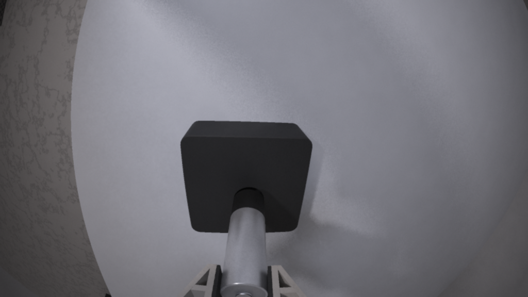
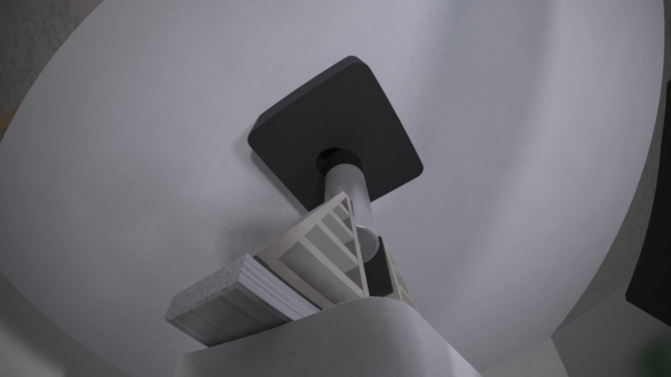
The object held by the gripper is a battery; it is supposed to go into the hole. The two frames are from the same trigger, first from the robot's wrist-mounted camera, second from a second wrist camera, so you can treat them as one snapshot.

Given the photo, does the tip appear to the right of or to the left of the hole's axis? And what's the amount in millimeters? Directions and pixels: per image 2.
right, 6 mm
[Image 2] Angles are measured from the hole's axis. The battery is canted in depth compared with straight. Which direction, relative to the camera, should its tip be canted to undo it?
Toward the camera
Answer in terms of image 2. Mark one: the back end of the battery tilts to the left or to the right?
left
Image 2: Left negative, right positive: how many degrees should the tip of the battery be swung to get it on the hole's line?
-2°
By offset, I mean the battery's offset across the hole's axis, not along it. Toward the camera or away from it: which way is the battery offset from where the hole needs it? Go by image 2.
Toward
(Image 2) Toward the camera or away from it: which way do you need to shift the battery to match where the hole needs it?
Away
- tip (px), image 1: (248, 201)
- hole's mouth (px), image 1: (248, 199)
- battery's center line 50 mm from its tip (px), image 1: (245, 260)
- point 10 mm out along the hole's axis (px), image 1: (249, 208)
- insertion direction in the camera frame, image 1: [-0.10, -0.38, 0.92]
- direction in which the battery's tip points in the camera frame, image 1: [-0.02, -0.38, 0.92]
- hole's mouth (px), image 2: (333, 163)
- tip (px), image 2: (343, 166)
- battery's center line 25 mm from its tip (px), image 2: (345, 187)
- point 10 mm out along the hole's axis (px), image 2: (334, 171)
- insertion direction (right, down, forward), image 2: [-0.06, -0.55, 0.83]
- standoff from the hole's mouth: 11 mm
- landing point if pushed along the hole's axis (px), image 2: (341, 157)
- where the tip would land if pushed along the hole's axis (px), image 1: (248, 192)
